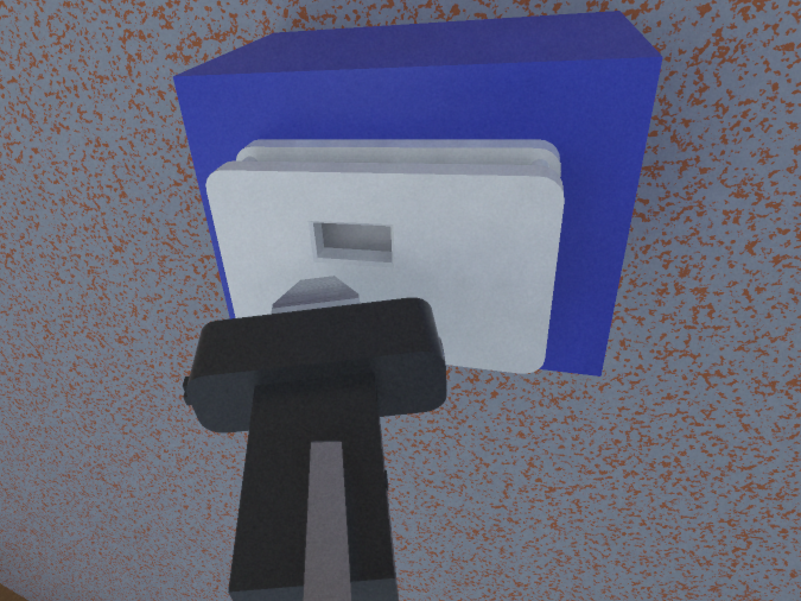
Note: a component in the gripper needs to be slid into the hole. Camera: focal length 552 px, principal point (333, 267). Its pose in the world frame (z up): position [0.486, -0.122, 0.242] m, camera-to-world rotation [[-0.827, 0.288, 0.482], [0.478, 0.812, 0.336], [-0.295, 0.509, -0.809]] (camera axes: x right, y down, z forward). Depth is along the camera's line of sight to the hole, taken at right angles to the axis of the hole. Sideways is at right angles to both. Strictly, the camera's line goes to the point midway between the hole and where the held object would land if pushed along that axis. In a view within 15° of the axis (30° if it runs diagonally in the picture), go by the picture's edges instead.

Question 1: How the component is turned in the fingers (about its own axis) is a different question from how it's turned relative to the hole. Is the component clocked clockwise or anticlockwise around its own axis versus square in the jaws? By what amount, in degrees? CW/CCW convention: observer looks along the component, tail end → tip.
8.3° anticlockwise

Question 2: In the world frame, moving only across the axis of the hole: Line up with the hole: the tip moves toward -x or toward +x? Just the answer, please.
-x

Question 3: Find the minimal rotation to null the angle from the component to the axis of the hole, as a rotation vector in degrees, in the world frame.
[13, 14, 0]

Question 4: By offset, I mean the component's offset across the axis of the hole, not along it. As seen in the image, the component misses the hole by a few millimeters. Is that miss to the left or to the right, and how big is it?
To the left, 2 mm

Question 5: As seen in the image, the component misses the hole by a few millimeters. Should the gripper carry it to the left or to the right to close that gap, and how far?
To the right, 2 mm

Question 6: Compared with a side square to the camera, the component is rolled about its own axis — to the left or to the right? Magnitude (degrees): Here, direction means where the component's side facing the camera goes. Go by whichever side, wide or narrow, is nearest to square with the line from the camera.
9.4° left

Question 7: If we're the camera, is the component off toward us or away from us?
away from us

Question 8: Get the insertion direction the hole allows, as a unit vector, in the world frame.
[0.00, 0.00, -1.00]

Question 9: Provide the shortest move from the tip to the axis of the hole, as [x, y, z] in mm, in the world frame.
[-2.3, 1.2, 0.0]

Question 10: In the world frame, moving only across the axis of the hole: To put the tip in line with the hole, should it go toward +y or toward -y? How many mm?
1 mm +y

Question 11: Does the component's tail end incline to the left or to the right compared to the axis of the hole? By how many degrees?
18.1° right

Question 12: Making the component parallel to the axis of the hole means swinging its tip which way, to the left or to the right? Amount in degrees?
18.1° right

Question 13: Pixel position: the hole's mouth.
(351, 244)

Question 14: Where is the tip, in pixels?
(318, 284)

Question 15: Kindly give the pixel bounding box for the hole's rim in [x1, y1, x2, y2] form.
[311, 224, 391, 264]

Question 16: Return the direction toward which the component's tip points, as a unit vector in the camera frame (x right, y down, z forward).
[-0.02, -0.59, 0.81]

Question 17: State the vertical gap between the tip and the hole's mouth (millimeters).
22

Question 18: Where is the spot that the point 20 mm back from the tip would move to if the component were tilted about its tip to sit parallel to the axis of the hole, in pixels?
(290, 332)

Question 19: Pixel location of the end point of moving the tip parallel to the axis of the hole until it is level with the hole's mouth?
(342, 243)
